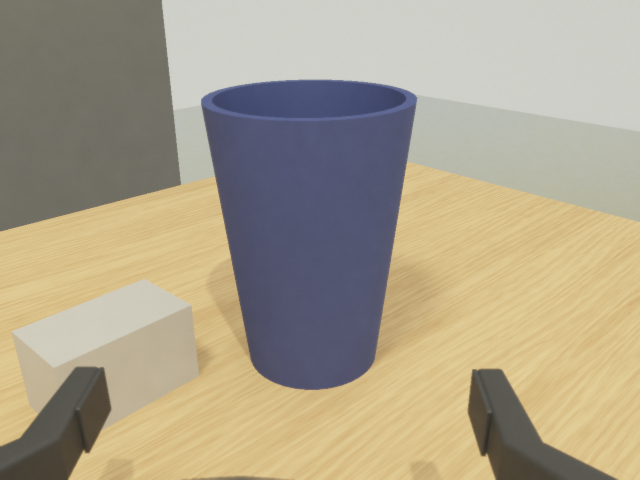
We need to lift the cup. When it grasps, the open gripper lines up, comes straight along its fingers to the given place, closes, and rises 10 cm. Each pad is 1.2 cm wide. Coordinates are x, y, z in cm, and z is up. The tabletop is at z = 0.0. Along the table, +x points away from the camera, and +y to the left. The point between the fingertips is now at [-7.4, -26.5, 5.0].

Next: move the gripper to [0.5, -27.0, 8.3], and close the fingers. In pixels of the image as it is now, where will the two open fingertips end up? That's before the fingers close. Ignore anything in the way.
[186, 151] and [438, 151]

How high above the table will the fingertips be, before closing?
8.3 cm

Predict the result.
It's held firmly, and lifts cleanly.

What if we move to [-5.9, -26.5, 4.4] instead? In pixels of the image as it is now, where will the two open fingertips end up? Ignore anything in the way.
[131, 371] and [453, 373]

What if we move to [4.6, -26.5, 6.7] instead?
[198, 161] and [404, 161]

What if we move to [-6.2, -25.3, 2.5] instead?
[90, 438] and [403, 440]

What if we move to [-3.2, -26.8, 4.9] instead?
[163, 300] and [444, 301]
